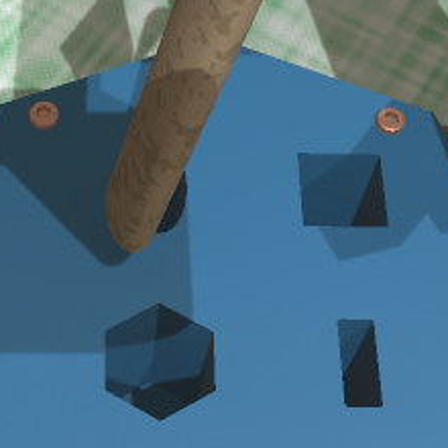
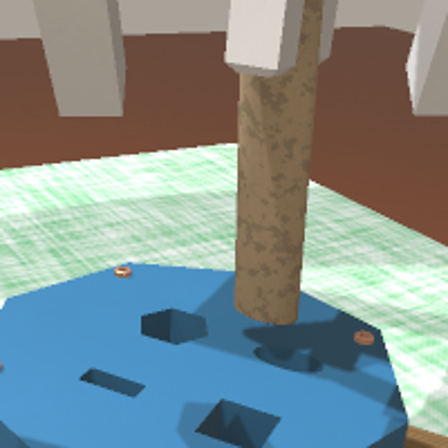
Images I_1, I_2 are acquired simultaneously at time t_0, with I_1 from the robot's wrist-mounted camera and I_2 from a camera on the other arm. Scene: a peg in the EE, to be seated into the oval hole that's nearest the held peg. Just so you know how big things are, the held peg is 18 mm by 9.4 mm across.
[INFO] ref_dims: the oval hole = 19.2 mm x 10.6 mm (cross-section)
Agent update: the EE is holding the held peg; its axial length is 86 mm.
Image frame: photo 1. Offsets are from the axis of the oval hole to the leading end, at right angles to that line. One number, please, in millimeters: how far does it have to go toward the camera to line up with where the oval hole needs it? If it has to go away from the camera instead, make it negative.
-9.6 mm
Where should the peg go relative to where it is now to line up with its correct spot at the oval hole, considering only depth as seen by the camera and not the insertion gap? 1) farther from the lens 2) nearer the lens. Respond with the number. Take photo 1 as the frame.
1
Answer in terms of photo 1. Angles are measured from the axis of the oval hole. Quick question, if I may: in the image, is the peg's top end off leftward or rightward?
It is off 10° rightward.
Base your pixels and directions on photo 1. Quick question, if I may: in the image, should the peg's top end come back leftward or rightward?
It should come back 10° leftward.
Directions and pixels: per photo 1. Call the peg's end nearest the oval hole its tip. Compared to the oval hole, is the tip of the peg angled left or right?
Left.
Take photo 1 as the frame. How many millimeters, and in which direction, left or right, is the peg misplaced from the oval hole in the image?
4.2 mm, left
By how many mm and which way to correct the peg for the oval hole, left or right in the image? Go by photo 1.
4.2 mm right
